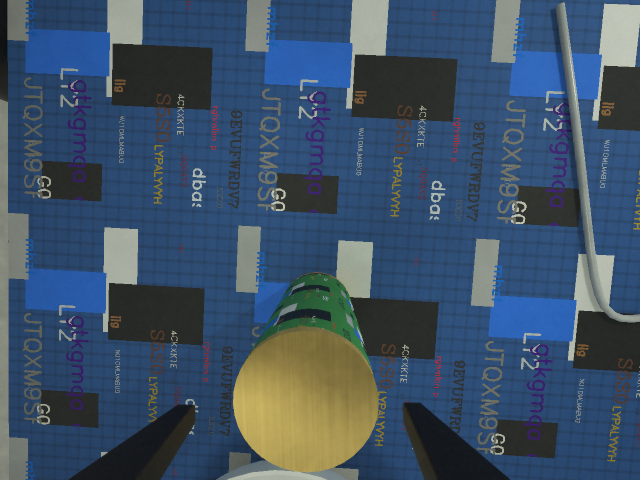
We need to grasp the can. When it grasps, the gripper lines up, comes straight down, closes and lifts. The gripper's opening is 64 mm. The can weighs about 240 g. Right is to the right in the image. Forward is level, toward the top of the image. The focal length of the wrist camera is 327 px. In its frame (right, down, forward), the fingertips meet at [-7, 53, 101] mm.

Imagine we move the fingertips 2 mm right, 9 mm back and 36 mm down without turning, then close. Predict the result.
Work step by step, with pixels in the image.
Open fingertips: [233, 382] and [386, 380]
Their height above the table: 116 mm
Way in: clear.
The fingers overlap it by 18 mm from their tips.
Width at the pads: 52 mm
Once gripped, the pads press on it head-on.
Weight: about 240 g
Center of mass: [313, 337], 2 mm horizontally from the middle of where it's gripped
The pads can hold that.
Answer: It's held firmly, and lifts cleanly.
